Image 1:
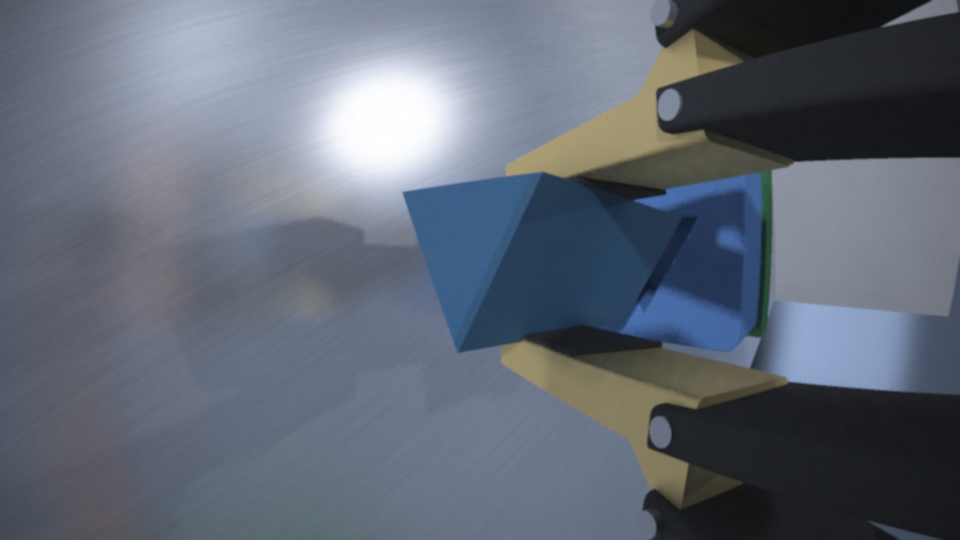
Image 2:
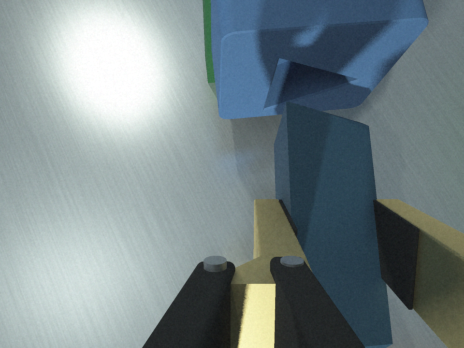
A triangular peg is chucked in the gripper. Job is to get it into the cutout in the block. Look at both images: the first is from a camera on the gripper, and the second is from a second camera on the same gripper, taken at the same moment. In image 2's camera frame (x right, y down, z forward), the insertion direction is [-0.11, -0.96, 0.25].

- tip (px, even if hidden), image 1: [627, 253]
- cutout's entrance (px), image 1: [643, 249]
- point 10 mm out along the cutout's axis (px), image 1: [632, 251]
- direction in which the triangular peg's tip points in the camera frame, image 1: [0.67, 0.02, 0.74]
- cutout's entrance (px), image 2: [300, 85]
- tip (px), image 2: [308, 123]
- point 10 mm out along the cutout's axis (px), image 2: [304, 109]
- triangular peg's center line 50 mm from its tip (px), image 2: [317, 257]
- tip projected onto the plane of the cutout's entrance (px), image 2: [302, 83]
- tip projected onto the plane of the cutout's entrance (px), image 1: [647, 249]
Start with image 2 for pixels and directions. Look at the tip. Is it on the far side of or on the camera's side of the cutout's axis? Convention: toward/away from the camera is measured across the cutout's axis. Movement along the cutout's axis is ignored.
camera's side
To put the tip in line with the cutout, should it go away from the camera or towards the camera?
away
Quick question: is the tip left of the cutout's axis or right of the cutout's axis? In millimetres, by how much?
right, 1 mm
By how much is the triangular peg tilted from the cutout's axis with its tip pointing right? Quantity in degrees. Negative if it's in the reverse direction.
6
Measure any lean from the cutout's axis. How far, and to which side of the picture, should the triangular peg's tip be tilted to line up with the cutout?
6° to the left
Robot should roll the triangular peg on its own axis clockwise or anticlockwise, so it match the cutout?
clockwise
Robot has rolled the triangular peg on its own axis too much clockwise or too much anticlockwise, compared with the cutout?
anticlockwise
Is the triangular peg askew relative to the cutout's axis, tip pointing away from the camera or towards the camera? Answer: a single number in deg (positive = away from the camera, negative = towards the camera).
4
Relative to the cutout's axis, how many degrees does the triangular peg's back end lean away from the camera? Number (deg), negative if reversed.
-4
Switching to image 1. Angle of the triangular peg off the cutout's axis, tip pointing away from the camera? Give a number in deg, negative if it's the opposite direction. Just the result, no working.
3
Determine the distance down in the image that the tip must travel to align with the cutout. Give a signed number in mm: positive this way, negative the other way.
0
